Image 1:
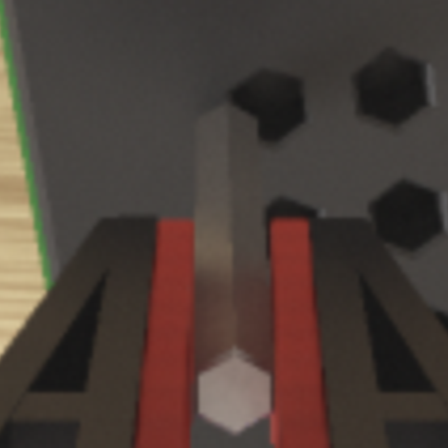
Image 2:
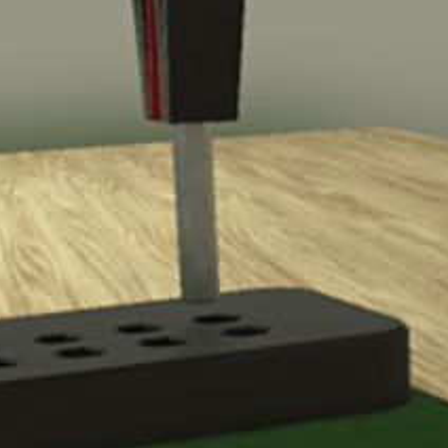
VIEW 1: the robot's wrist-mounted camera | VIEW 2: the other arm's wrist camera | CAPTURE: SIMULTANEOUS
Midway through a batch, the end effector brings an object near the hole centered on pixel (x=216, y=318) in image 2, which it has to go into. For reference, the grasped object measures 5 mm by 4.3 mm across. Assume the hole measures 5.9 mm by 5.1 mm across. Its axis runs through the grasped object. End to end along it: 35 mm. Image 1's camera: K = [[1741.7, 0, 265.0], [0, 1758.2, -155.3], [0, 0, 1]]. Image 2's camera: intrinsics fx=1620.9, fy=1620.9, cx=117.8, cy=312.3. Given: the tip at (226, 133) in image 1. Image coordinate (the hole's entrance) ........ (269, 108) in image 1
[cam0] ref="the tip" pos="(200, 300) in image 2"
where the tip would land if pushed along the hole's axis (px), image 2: (201, 315)
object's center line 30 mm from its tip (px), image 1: (233, 345)
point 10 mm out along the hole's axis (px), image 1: (275, 164)
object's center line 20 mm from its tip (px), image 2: (192, 139)
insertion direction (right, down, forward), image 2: [0.06, 0.98, 0.18]
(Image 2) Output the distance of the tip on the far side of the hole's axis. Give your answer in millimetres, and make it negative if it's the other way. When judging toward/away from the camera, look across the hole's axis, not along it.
3
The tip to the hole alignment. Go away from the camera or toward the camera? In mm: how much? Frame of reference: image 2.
toward, 3 mm
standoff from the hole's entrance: 2 mm
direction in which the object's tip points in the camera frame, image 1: [-0.03, -0.23, 0.97]
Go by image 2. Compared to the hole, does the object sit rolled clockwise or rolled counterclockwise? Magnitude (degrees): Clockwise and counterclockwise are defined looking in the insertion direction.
clockwise, 8°
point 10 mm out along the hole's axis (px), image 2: (212, 238)
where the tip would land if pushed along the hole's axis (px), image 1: (226, 123)
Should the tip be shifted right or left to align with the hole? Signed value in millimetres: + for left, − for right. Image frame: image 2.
-2
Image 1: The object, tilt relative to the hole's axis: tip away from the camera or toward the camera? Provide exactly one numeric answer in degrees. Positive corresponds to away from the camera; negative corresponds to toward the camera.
0
